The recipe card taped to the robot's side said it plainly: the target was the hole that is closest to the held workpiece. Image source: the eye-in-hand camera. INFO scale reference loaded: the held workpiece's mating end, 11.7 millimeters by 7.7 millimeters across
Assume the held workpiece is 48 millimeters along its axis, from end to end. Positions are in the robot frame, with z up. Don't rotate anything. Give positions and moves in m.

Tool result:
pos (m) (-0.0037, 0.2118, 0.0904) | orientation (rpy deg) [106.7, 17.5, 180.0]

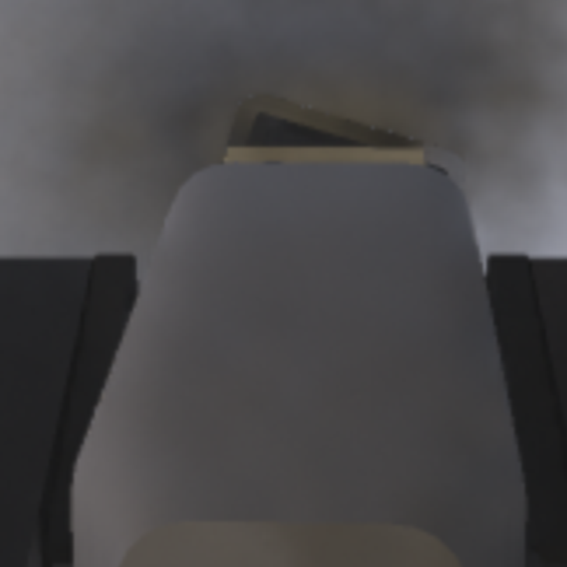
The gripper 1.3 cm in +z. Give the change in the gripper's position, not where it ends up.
(0.0000, 0.0000, 0.0130)
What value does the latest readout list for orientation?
[106.7, 17.5, 180.0]
